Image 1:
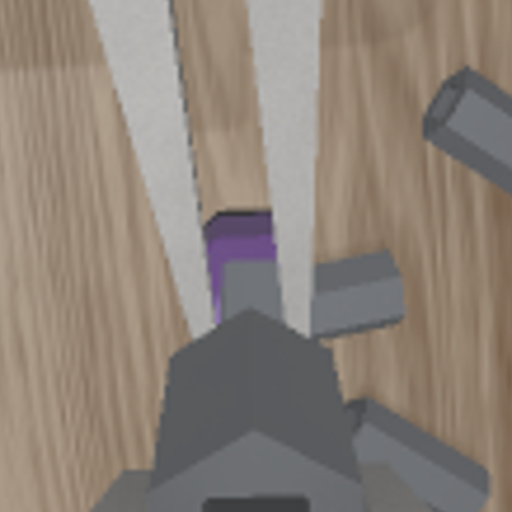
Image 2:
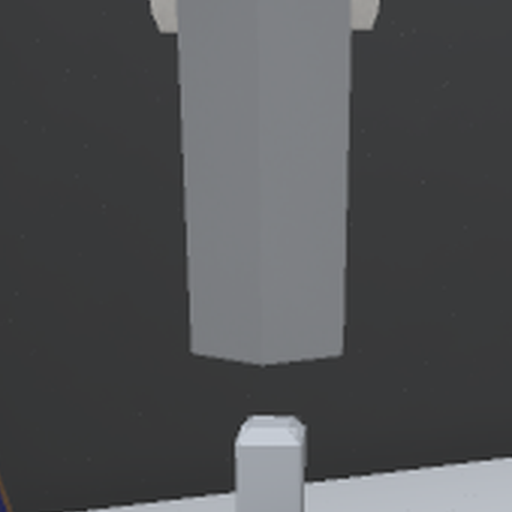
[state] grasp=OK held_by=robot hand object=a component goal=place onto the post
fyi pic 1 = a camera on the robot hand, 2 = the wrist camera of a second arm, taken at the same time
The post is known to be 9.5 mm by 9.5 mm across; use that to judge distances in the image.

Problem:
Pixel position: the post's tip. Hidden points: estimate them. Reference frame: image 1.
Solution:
(255, 399)
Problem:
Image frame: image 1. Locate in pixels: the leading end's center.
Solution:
(252, 396)
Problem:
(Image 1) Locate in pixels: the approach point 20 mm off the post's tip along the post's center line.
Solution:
(257, 448)
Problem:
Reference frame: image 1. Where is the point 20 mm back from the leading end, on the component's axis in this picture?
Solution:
(254, 448)
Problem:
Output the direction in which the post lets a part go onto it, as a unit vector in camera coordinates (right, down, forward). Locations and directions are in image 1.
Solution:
[-0.02, -0.36, 0.93]
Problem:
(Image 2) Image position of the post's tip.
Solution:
(270, 421)
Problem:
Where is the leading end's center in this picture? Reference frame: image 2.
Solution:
(270, 345)
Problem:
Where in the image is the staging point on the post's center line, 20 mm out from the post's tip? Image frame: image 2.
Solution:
(269, 279)
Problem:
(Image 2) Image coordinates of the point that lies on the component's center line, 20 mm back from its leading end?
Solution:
(269, 186)
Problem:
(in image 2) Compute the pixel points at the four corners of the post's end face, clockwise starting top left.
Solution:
(247, 413), (299, 414), (295, 430), (241, 429)
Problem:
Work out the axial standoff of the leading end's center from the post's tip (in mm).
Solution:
12 mm
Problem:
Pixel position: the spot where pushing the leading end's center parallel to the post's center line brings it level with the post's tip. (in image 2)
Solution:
(270, 430)
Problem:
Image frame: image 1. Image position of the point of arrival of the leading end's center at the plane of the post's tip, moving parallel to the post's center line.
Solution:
(251, 370)
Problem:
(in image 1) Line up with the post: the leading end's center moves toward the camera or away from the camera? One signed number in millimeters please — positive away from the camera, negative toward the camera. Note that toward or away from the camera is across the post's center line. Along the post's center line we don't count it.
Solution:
4
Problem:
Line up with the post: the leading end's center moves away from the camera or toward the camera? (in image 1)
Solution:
away
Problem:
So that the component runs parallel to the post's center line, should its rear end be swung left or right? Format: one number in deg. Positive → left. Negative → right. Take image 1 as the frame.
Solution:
0.0
